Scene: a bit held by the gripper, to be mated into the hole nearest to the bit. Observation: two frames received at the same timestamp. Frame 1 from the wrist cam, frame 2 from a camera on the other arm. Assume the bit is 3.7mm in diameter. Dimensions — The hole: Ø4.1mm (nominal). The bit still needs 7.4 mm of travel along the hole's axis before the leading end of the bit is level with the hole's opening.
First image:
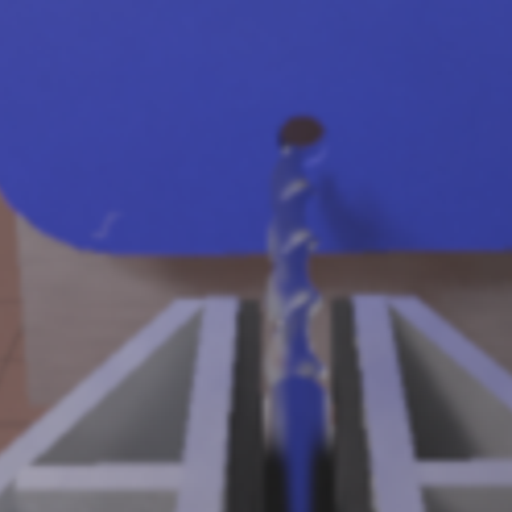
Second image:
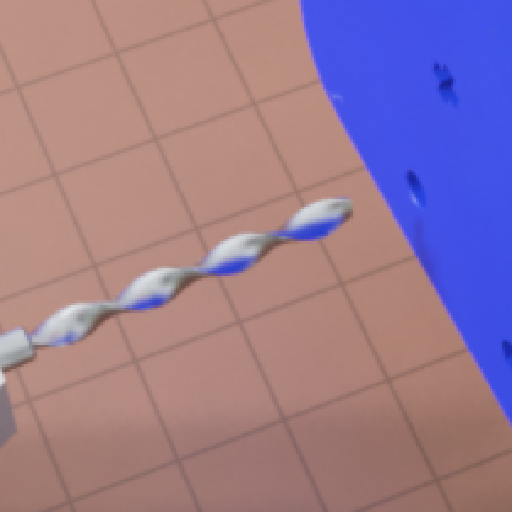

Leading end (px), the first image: (292, 167)
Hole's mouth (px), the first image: (303, 139)
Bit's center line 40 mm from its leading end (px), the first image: (298, 445)
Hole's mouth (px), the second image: (416, 189)
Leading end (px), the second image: (348, 208)
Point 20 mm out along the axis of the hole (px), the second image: (241, 262)
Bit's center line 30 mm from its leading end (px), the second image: (80, 321)
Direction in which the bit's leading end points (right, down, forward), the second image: [0.91, -0.39, 0.14]
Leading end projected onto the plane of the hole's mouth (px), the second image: (412, 181)
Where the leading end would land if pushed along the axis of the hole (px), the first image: (292, 136)

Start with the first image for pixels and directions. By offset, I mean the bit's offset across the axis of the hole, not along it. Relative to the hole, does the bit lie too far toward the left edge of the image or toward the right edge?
It lies too far toward the left edge.

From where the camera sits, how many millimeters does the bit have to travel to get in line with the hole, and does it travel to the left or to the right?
1 mm, to the right
